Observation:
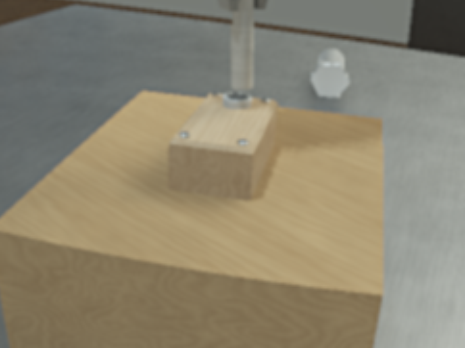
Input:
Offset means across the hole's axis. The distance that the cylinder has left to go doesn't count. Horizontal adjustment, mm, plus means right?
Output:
-2.0 mm
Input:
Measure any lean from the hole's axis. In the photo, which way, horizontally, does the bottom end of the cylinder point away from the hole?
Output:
Right
